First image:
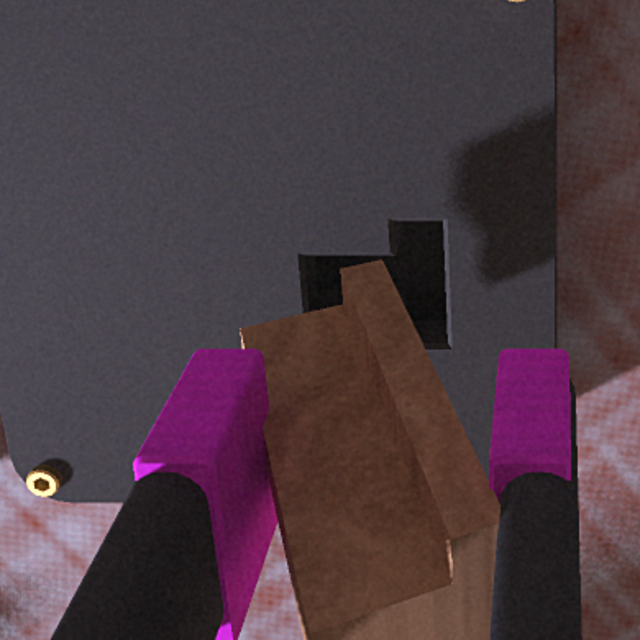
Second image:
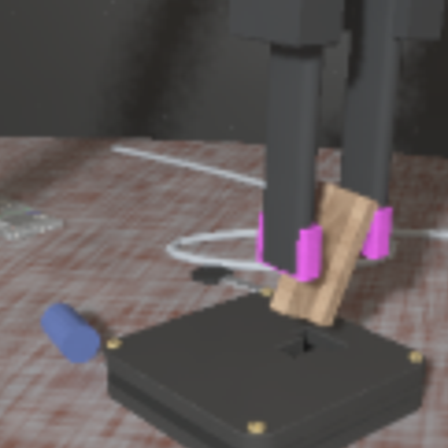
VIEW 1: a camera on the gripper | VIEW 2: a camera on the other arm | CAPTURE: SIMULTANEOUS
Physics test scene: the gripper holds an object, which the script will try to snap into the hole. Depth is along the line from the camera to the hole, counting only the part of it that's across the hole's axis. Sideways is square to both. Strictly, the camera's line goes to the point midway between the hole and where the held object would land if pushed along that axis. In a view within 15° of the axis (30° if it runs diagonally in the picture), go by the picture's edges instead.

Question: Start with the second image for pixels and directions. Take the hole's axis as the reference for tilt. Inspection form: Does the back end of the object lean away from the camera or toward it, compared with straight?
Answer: The back end leans 14.0° away from the camera.

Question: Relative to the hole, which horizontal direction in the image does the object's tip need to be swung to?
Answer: Right

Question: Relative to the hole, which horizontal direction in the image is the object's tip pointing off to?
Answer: Left

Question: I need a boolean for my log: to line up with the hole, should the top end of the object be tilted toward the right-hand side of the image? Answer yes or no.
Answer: no

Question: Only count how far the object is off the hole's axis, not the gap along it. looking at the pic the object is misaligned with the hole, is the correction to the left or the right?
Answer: to the right

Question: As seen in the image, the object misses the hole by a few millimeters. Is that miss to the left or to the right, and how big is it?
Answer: To the left, 5 mm

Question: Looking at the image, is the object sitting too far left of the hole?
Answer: Yes

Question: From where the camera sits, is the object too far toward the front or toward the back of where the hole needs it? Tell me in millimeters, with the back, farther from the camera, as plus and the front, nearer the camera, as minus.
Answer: -4 mm

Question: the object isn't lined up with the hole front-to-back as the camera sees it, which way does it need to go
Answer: back, away from the camera
